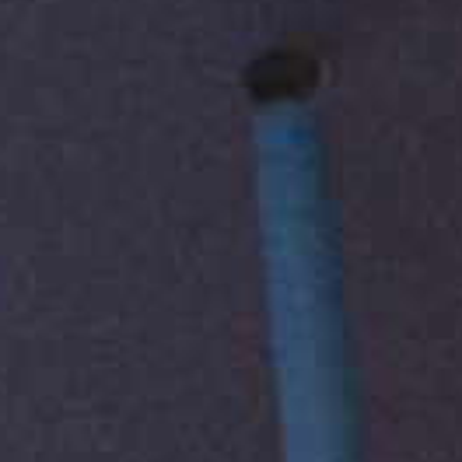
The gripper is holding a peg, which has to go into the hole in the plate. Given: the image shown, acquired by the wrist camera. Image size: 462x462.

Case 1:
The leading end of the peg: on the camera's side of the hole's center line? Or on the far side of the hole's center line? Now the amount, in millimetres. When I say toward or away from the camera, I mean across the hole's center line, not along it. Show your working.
Tip at [288, 121], hole at [285, 81]
Gap along the axis ≈ 1.8 mm
Pushed straight in, it lands at [288, 101]
Its miss has a component of 20.4 px away from the camera
Scale that way ≈ 13.71 px/mm
Offset = 20.4 / 13.71 = 1.5 mm
Answer: Far side, 1.5 mm
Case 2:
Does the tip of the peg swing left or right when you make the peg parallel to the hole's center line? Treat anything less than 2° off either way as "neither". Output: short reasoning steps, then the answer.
Tip at [288, 121]
20 mm back along its center line: [317, 378]
If it were straight, that would be at [291, 362]
The difference has a component of 26.1 px right
At about 18.82 px/mm, that's 26.1 / 18.82 = 1.4 mm
Its tail end leans asin(1.4 / 20) = 4° that way, so its tip points left
Answer: Right
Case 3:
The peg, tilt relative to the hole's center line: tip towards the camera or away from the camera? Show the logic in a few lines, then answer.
Tip at [288, 121]
20 mm back along its center line: [317, 378]
If it were straight, that would be at [291, 362]
The difference has a component of 16.8 px away from the camera
At about 13.44 px/mm, that's 16.8 / 13.44 = 1.2 mm
Its tail end leans asin(1.2 / 20) = 3° that way, so its tip points towards the camera
Answer: Towards
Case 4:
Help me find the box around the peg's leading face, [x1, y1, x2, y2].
[262, 101, 314, 140]
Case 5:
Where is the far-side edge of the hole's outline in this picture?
[286, 111]
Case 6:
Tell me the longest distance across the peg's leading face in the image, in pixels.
52 px
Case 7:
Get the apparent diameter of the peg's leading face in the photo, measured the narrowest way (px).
39 px
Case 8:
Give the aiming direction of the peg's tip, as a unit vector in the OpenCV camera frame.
[-0.11, -0.80, 0.59]
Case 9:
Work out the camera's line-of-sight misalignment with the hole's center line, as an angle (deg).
38°
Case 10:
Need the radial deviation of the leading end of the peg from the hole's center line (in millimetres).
1.5 mm
